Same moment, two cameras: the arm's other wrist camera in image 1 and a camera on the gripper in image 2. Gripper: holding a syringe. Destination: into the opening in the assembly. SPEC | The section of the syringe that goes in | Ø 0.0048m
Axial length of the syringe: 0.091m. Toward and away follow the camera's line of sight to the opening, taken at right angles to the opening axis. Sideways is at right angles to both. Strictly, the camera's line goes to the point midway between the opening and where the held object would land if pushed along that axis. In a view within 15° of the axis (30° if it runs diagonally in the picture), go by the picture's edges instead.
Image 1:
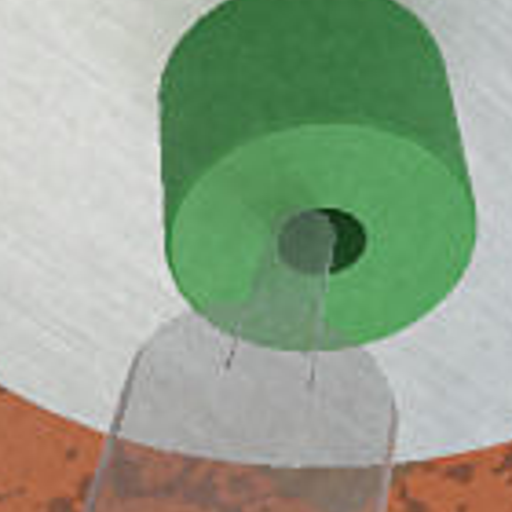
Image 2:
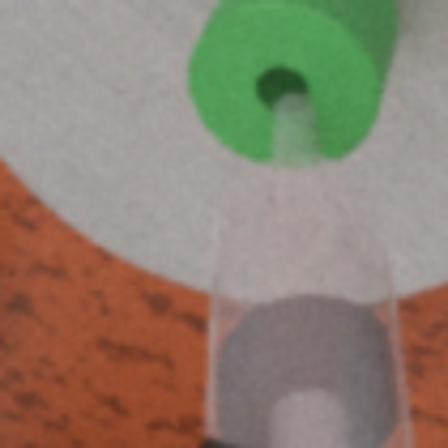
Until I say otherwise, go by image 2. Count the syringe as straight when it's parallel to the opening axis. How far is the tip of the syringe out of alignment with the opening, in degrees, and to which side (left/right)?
13.5 degrees, left

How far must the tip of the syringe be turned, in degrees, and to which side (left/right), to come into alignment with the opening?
13.5 degrees, right

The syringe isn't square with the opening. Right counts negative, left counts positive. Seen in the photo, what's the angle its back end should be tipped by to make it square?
13.5°

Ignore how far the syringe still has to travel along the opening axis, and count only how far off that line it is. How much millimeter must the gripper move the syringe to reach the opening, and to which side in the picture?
1.7 mm to the left

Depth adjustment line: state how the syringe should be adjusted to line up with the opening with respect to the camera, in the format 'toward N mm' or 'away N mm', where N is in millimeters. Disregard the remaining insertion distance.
toward 1.0 mm
